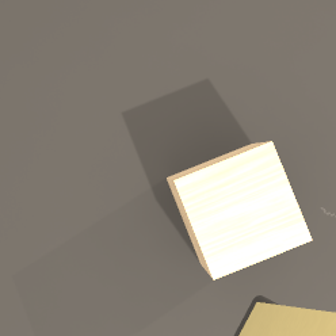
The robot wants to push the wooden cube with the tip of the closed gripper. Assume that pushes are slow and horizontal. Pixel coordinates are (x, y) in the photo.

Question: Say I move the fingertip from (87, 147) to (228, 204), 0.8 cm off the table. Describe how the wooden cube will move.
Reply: It slides along with almost no turn.

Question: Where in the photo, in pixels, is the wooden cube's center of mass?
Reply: (234, 206)

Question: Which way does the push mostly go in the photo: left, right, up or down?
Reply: right
